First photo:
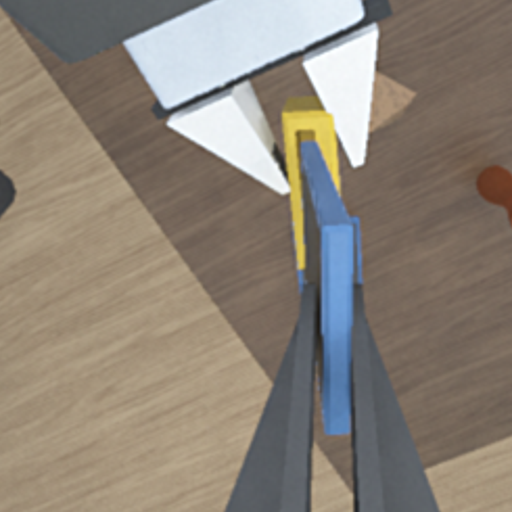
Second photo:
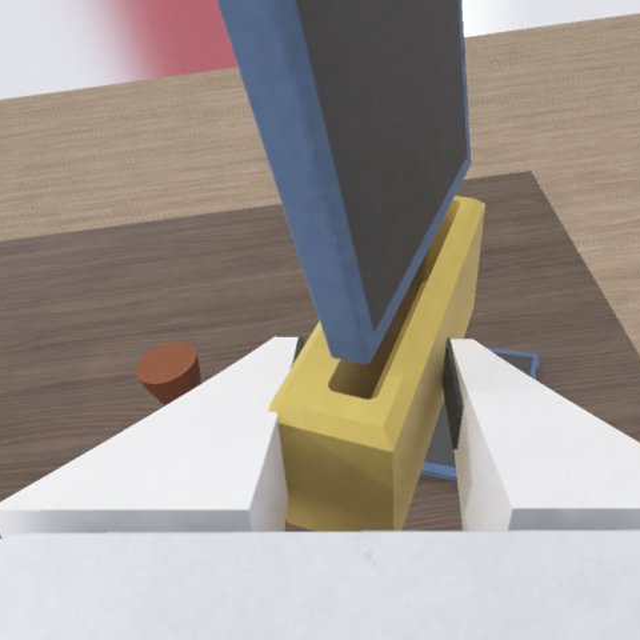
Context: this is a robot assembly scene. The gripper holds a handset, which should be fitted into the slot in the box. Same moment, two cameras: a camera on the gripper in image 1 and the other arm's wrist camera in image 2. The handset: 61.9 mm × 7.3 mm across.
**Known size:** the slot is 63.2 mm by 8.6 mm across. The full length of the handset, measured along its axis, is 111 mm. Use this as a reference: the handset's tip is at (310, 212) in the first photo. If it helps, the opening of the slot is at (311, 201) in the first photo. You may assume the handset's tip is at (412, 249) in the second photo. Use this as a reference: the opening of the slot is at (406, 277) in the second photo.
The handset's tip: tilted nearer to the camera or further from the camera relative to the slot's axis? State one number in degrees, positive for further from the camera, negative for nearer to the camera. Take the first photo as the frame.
6

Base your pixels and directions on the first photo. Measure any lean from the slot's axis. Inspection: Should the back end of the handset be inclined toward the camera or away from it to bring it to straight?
The back end should be inclined 6° away from the camera.

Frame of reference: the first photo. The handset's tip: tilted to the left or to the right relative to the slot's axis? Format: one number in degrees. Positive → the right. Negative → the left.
-6

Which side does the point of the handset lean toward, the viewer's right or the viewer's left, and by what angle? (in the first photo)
The viewer's left, 6°

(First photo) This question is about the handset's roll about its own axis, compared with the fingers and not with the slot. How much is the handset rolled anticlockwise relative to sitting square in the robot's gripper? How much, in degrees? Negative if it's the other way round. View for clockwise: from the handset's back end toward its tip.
0

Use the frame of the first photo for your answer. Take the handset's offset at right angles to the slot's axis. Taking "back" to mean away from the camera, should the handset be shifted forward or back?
forward

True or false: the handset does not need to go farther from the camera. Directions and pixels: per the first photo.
True

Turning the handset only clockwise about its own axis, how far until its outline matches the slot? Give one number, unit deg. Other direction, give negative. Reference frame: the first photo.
-4

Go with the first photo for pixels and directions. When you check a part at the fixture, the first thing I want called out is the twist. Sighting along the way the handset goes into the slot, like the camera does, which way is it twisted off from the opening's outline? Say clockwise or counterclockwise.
clockwise
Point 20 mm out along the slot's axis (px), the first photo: (308, 218)
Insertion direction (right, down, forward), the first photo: [0.01, -0.51, 0.86]
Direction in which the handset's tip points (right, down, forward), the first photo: [-0.10, -0.43, 0.90]
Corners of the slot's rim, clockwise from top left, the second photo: (426, 195), (462, 200), (375, 401), (324, 389)
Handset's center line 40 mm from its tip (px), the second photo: (381, 36)
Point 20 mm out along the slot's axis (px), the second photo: (407, 186)
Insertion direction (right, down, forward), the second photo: [0.01, 0.74, 0.67]
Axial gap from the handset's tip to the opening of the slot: 4 mm
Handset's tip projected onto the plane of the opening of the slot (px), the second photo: (412, 267)
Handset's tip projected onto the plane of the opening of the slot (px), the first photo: (311, 208)
